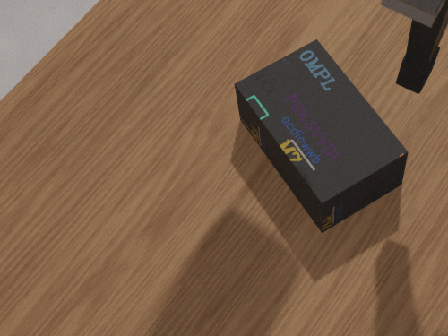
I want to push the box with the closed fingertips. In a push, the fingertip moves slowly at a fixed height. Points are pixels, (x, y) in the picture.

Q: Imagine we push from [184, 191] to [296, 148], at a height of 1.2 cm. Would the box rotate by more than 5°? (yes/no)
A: no
